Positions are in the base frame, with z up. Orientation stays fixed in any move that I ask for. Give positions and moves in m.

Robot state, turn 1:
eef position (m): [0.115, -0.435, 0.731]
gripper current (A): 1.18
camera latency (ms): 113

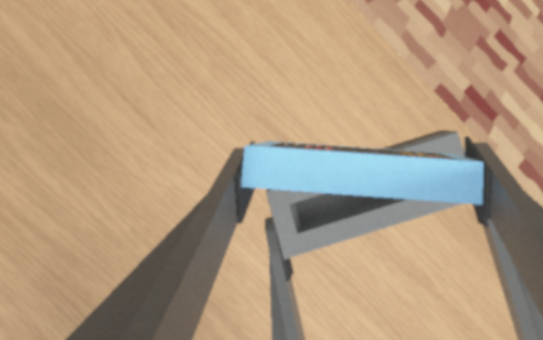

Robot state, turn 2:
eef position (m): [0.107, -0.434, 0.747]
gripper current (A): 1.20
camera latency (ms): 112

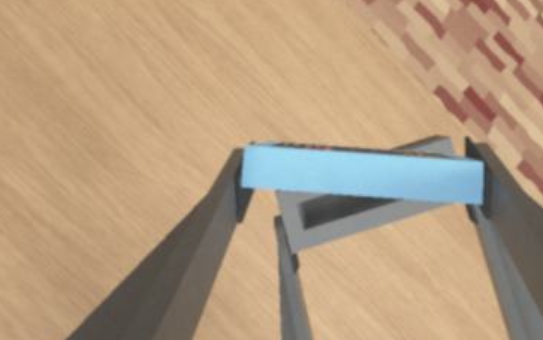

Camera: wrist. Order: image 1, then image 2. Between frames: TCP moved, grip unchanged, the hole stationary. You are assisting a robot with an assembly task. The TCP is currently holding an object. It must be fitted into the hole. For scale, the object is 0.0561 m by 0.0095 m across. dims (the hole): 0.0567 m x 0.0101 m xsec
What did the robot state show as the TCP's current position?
[0.107, -0.434, 0.747]
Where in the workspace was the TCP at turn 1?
[0.115, -0.435, 0.731]
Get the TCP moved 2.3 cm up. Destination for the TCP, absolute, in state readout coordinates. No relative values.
[0.107, -0.434, 0.770]
